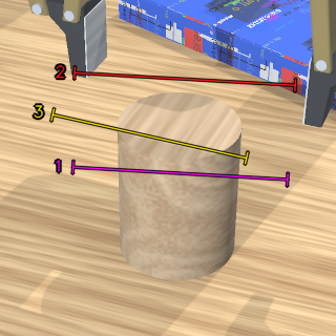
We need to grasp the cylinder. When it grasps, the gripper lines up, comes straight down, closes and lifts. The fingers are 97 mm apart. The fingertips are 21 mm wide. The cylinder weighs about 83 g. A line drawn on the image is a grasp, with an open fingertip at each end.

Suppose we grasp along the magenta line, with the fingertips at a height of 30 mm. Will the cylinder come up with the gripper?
Yes
